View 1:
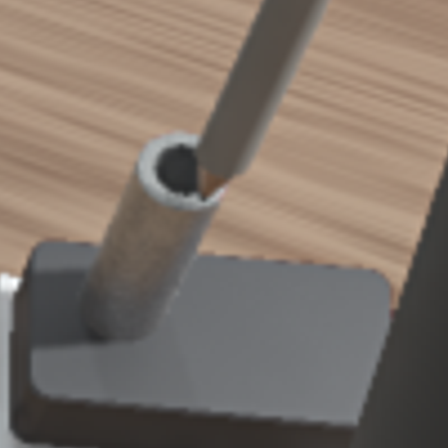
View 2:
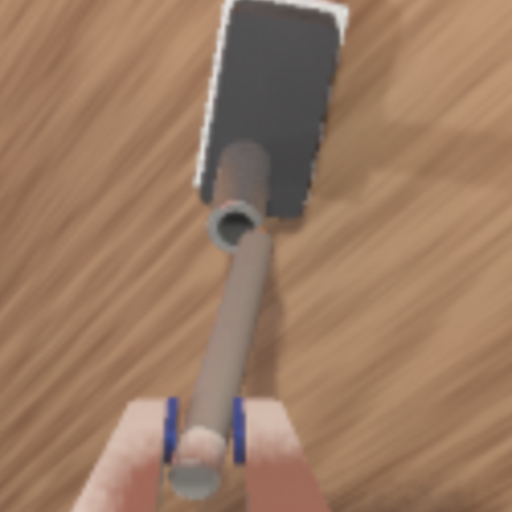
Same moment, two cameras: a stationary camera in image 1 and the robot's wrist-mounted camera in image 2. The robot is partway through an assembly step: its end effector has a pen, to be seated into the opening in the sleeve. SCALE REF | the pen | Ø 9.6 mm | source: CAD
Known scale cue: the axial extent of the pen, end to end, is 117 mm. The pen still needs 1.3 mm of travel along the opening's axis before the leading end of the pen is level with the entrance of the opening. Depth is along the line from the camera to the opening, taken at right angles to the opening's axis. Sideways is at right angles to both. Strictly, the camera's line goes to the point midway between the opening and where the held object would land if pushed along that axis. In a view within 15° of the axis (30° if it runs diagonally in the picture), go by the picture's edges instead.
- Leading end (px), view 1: (202, 201)
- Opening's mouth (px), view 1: (184, 170)
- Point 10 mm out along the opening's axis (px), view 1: (198, 139)
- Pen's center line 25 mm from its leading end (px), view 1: (242, 114)
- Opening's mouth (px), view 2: (236, 228)
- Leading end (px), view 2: (261, 226)
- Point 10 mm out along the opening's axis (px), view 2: (233, 244)
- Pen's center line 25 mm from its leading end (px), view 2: (251, 265)
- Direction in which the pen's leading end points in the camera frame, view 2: [0.13, -0.51, 0.85]
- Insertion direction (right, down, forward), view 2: [0.06, -0.55, 0.84]
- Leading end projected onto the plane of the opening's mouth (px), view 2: (261, 224)
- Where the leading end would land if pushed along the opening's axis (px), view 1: (200, 205)

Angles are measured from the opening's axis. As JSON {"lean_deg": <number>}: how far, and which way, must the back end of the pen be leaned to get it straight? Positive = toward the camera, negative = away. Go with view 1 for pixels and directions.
{"lean_deg": 4}

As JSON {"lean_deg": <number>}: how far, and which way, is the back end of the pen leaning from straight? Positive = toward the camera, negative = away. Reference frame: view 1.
{"lean_deg": -4}

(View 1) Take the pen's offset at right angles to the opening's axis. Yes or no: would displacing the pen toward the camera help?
No

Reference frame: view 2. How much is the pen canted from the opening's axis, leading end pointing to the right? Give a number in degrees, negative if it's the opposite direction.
4
